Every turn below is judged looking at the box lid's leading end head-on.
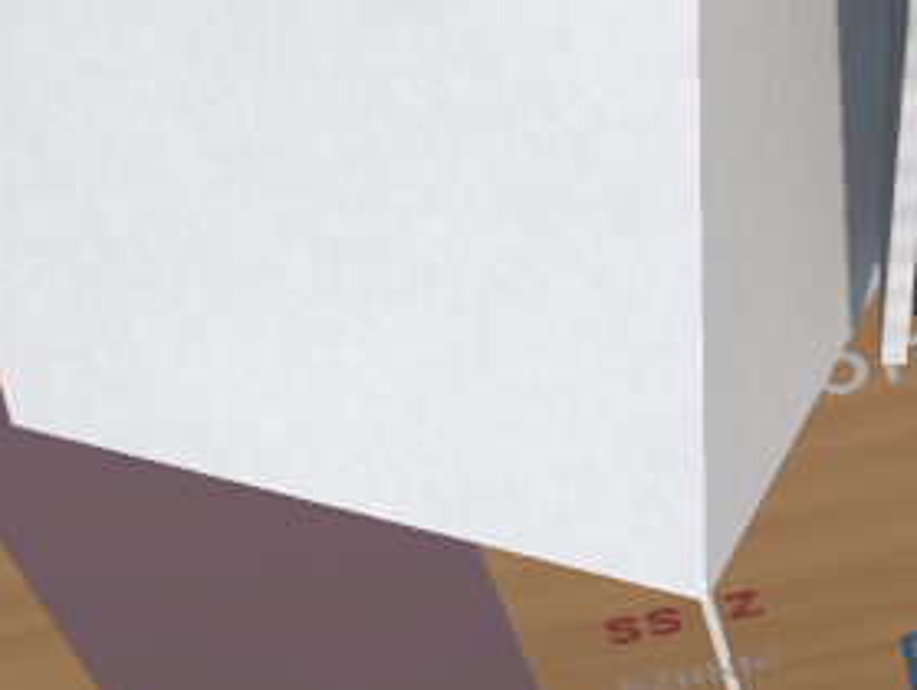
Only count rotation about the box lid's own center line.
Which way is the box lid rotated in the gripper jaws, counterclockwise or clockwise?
Counterclockwise
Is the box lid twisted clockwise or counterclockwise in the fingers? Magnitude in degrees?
19° counterclockwise
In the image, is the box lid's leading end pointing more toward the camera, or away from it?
Away
